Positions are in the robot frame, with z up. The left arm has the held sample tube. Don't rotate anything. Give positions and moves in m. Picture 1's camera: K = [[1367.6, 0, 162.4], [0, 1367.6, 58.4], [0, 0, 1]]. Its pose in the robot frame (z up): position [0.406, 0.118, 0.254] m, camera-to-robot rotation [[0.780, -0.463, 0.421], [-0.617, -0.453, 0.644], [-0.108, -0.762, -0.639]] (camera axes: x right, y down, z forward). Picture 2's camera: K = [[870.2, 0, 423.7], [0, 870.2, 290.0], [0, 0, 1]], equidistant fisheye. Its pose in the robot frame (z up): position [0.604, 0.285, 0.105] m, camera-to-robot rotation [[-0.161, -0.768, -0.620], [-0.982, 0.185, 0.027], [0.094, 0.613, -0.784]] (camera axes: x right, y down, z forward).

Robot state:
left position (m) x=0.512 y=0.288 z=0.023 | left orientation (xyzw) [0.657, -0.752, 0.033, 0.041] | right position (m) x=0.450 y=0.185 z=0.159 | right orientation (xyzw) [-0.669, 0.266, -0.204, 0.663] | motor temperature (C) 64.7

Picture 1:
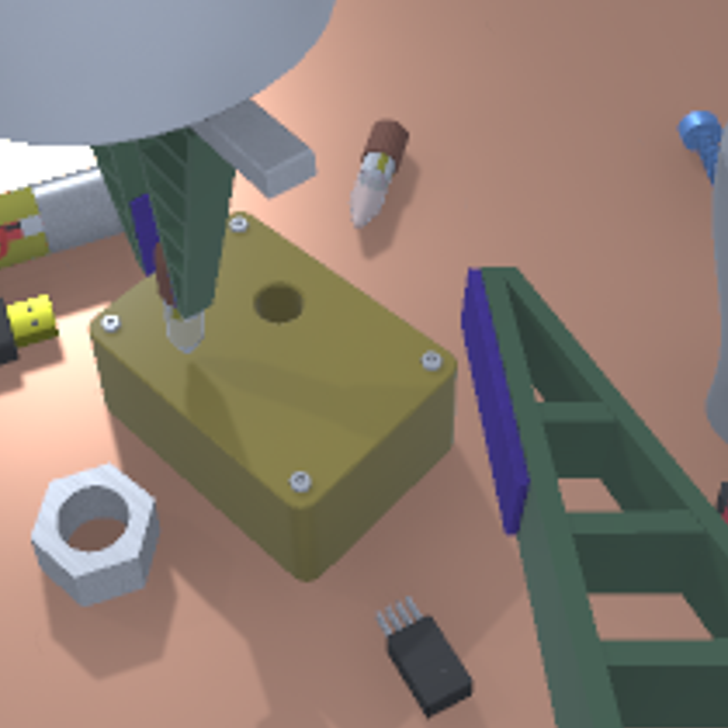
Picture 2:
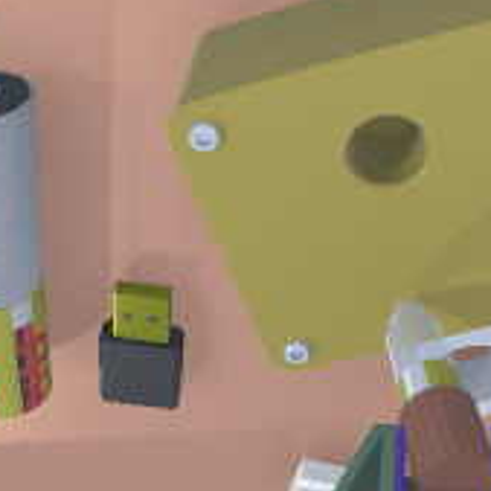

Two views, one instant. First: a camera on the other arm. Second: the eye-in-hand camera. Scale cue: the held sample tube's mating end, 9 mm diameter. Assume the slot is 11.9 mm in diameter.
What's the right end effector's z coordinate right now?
0.159
